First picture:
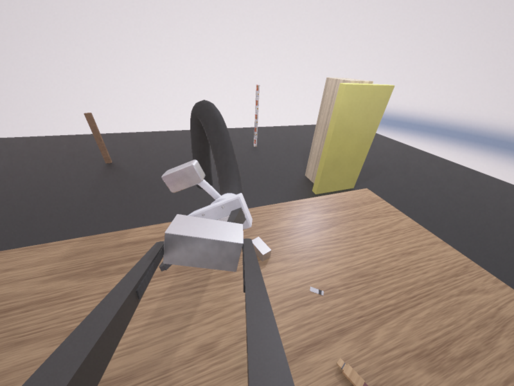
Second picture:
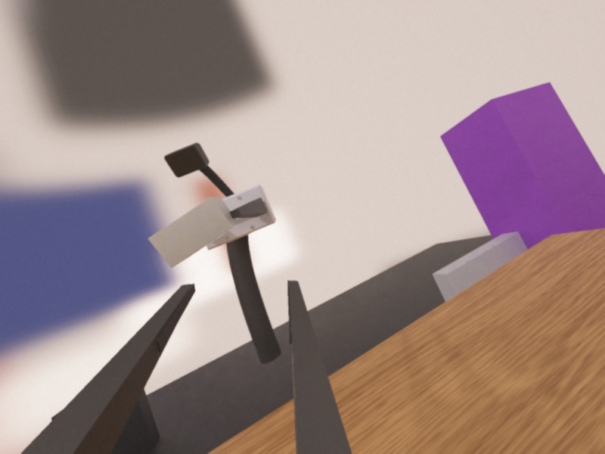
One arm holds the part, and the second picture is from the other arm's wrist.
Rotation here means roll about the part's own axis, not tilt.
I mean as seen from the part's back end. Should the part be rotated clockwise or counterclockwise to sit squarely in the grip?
Counterclockwise
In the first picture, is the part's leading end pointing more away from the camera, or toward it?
Away
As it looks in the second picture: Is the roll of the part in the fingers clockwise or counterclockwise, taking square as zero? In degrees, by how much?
11.5° counterclockwise
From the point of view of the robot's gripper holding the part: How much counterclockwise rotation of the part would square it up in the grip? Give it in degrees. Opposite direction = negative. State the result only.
11.5
